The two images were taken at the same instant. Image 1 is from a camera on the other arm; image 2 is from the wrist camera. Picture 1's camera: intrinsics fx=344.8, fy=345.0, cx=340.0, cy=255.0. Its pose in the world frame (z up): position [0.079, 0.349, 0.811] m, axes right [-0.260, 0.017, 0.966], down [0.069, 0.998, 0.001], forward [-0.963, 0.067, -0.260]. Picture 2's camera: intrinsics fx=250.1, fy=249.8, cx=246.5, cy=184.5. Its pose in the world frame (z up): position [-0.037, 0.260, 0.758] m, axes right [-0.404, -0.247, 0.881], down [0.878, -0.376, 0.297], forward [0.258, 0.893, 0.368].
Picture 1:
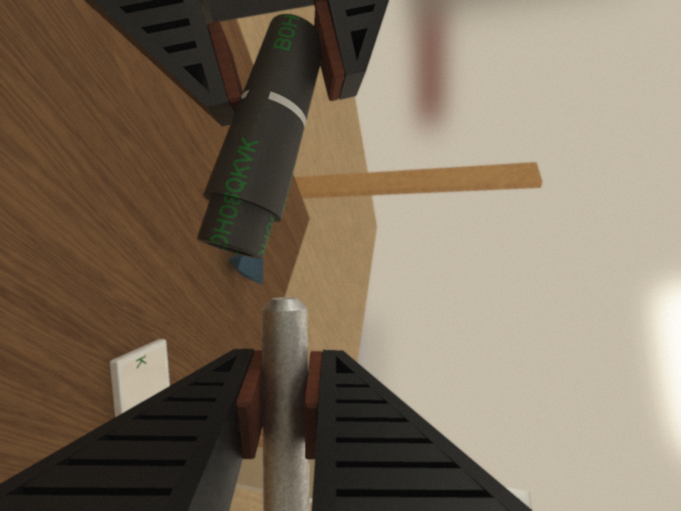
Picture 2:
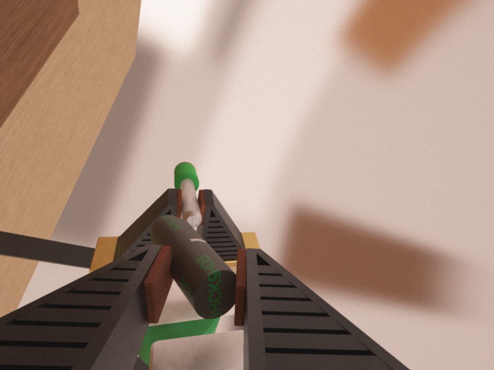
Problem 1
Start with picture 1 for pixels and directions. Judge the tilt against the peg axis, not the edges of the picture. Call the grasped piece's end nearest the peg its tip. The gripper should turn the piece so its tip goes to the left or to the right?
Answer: So the tip goes to the right.
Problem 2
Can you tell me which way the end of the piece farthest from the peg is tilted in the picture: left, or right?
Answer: Right
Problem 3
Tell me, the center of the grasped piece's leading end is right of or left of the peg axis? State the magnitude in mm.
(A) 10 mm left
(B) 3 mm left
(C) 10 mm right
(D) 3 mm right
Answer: A
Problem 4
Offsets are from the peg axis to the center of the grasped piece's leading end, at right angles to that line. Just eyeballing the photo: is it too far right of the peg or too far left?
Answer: It's too far left.
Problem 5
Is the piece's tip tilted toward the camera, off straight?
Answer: Yes.
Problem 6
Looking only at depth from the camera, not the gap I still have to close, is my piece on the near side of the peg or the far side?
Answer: It's on the far side.
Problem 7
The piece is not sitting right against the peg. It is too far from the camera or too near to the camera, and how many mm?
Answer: Too far from the camera, by 3 mm.
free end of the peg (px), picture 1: [284, 298]
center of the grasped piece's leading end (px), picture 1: [230, 249]
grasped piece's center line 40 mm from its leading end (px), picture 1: [286, 73]
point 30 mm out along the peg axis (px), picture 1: [283, 148]
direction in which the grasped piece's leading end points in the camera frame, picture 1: [-0.25, 0.96, -0.15]
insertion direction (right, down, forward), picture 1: [0.01, 1.00, -0.02]
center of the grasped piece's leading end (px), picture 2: [166, 230]
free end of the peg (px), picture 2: [192, 220]
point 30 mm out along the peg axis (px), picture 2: [197, 257]
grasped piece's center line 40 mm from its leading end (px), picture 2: [204, 277]
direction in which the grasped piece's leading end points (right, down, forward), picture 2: [-0.52, -0.17, 0.83]
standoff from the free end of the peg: 10 mm
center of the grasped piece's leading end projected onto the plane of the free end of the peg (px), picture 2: [167, 220]
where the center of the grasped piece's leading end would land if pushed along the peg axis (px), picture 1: [230, 299]
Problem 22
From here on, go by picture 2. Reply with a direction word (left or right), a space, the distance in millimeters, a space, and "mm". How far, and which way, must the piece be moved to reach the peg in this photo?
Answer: right 11 mm
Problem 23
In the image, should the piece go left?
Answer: No
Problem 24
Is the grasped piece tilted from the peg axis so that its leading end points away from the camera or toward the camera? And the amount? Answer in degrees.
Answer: away, 6.1 deg
